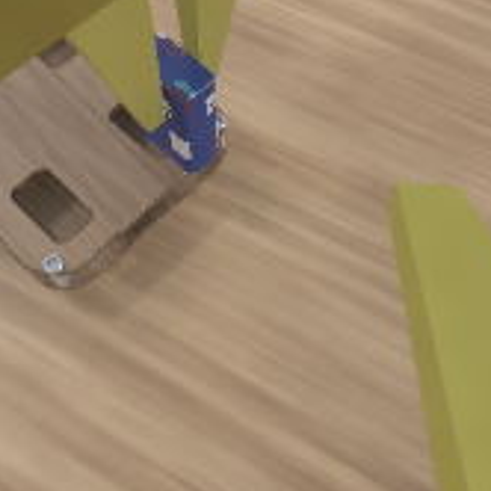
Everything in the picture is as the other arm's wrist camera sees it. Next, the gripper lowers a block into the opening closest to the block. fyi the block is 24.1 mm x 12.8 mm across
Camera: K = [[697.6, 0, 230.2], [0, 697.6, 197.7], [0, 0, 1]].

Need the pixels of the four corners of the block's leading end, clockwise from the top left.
(140, 130), (169, 108), (220, 151), (191, 175)
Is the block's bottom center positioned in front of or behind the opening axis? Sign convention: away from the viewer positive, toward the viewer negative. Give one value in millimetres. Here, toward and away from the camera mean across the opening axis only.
-9.9
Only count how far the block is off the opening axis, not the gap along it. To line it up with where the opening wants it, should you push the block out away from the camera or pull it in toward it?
Push out
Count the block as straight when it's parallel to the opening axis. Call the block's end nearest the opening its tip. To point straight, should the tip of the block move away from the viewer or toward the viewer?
away
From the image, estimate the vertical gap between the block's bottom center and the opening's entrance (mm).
3.1 mm
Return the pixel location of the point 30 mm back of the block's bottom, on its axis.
(171, 77)
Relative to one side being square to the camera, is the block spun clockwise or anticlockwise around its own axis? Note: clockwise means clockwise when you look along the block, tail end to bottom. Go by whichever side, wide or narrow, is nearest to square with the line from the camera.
Anticlockwise
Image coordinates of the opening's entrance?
(148, 125)
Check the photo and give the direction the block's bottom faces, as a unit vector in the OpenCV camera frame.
[0.02, 0.50, 0.87]
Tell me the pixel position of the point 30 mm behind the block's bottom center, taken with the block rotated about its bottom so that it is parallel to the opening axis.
(171, 82)
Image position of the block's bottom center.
(180, 140)
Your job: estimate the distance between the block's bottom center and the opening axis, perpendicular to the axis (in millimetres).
13.3 mm
